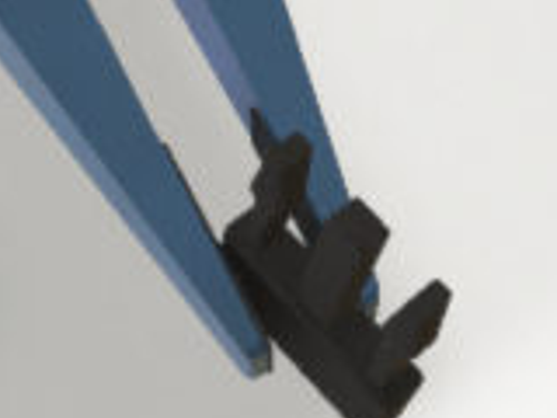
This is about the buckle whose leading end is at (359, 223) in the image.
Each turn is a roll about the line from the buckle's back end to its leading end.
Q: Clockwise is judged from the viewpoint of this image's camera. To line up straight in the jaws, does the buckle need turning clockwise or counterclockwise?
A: clockwise
